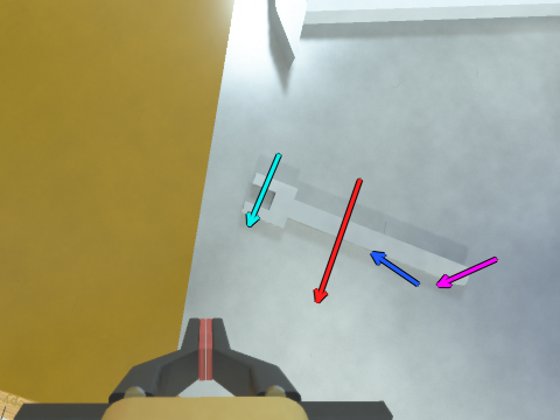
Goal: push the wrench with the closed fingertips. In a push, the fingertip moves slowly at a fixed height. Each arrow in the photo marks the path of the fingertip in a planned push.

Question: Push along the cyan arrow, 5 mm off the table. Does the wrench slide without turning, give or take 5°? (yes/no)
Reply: no
